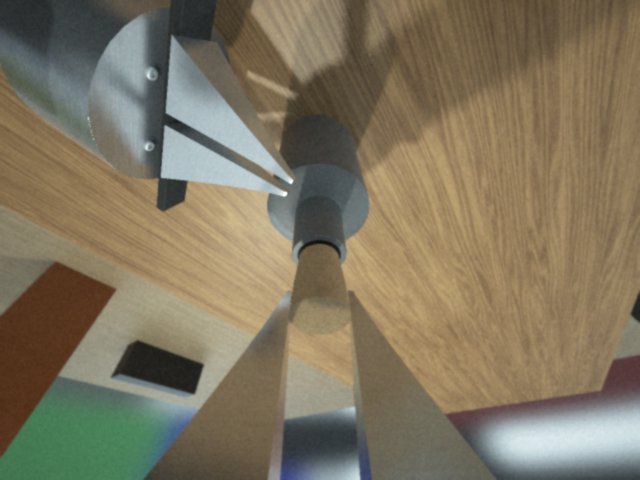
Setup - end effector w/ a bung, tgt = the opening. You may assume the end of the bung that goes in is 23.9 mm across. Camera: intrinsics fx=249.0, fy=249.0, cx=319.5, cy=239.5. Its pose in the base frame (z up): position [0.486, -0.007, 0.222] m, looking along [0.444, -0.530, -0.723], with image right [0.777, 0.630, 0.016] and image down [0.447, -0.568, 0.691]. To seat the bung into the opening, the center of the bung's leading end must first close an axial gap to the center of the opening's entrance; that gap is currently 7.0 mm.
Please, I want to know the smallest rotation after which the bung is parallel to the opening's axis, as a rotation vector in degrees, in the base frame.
[5, 4, 0]
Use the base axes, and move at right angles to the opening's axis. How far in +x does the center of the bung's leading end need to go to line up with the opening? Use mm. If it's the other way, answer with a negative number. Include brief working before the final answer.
Move right ≈ 0.1 mm, along [0.77, 0.64, 0.00]
Move away from the camera ≈ 4.6 mm, along [0.64, -0.77, 0.00]
x: 0.1 × 0.77 + 4.6 × 0.64 = 3.0 mm
So: 3.0
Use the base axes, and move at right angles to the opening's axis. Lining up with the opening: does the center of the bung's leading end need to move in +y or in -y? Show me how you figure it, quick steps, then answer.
Move right ≈ 0.1 mm, along [0.77, 0.64, 0.00]
Move away from the camera ≈ 4.6 mm, along [0.64, -0.77, 0.00]
y: 0.1 × 0.64 + 4.6 × -0.77 = -3.5 mm
So: -y
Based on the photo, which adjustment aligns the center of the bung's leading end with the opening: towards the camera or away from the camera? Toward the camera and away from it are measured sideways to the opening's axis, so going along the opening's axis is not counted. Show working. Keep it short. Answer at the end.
Leading end at [319, 259], opening at [319, 255]
Gap along the axis ≈ 7.0 mm
Pushed straight in, it lands at [318, 250]
Its miss has a component of 5.8 px towards the camera
Scale that way ≈ 1.26 px/mm
Offset = 5.8 / 1.26 = 4.6 mm
So: away
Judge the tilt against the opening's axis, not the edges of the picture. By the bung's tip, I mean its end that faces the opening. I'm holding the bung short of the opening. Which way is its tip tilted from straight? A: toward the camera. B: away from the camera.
B
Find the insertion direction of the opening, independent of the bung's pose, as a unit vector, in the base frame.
[0.00, 0.00, -1.00]
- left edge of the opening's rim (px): [297, 256]
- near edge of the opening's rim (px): [318, 240]
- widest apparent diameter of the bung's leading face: 40 px
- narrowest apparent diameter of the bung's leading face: 30 px
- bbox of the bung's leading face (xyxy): [299, 244, 338, 273]
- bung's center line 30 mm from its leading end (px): [319, 306]
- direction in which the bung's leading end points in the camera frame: [-0.01, -0.60, 0.80]
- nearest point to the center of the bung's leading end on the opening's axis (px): [319, 265]
